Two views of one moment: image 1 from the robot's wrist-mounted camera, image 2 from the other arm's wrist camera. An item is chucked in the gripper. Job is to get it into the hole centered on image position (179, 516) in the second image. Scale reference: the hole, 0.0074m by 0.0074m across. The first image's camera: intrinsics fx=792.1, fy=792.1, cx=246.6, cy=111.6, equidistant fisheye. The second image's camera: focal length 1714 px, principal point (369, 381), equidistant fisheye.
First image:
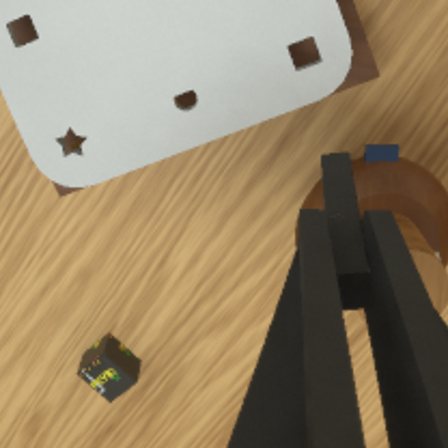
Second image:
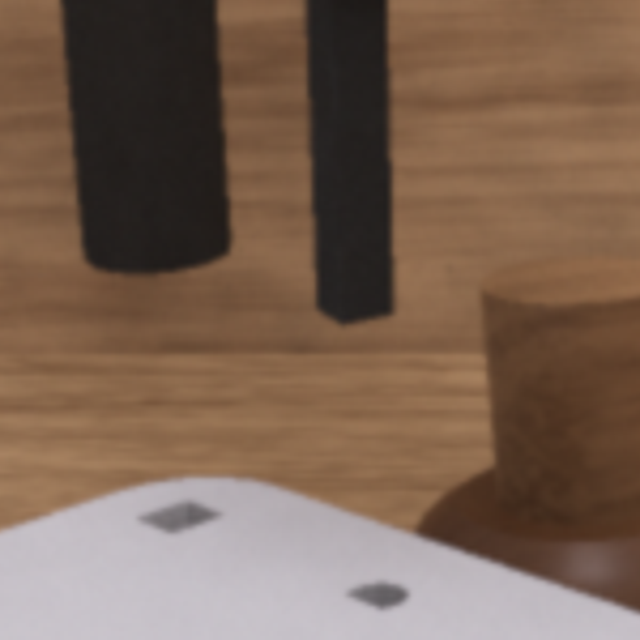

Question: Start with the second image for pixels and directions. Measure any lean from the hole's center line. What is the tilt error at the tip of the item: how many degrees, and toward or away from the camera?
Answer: 5° away from the camera

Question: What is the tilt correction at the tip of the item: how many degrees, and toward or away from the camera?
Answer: 5° toward the camera

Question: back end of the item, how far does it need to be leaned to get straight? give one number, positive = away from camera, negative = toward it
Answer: +5°

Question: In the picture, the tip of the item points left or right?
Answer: left

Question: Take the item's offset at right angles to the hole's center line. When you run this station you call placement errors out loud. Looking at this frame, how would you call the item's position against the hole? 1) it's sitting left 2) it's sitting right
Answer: 2

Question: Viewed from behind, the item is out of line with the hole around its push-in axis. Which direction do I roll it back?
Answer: Counterclockwise

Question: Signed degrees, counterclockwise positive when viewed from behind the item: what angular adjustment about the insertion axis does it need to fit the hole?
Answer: +14

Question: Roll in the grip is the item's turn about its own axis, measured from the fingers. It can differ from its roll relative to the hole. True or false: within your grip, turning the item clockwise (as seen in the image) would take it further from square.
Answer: False

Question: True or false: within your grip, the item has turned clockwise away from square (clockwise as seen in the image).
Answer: False

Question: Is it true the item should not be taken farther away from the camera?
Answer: Yes

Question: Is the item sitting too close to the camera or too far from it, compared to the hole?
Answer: Too far

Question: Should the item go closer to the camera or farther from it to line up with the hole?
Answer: Closer
